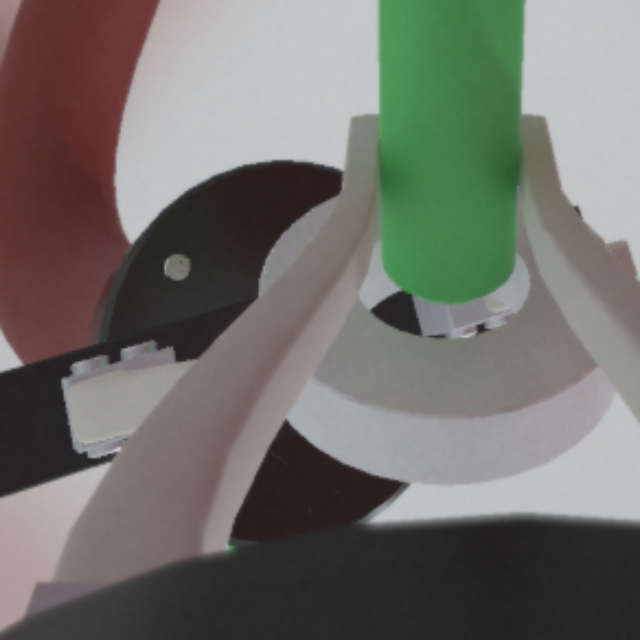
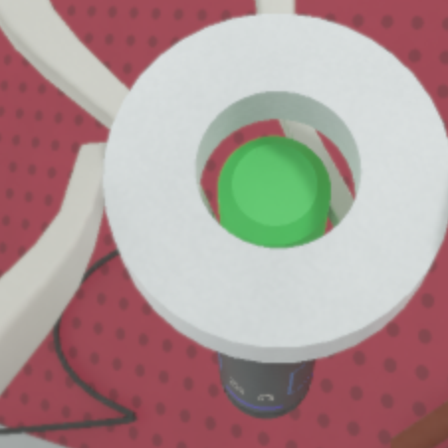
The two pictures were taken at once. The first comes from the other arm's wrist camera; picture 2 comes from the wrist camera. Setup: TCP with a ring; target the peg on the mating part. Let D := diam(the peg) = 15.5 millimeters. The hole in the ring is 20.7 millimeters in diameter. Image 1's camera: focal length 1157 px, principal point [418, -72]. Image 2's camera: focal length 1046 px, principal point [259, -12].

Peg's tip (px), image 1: [448, 271]
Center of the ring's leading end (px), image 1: [442, 277]
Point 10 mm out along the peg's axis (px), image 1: [447, 339]
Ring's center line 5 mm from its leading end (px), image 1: [442, 311]
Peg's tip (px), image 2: [274, 184]
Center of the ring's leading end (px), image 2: [277, 191]
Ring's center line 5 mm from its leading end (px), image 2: [277, 178]
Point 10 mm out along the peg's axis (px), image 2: [276, 156]
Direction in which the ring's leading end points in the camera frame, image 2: [0.00, 0.51, 0.86]
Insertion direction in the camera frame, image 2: [0.00, 0.51, 0.86]
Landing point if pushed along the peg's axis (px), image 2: [276, 197]
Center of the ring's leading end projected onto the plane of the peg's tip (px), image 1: [442, 260]
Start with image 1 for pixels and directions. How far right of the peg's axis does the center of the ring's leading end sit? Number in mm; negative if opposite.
-1
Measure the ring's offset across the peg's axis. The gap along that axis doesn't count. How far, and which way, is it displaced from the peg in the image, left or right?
1 mm left
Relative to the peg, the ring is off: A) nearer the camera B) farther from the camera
B
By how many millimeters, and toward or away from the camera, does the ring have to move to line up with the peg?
2 mm toward the camera.
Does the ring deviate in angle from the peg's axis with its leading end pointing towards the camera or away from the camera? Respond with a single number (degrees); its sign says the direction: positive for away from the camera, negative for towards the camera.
0
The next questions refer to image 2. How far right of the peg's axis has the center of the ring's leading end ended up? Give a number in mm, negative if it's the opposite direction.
0
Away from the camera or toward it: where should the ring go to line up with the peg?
Away from it
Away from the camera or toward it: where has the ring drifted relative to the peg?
Toward it
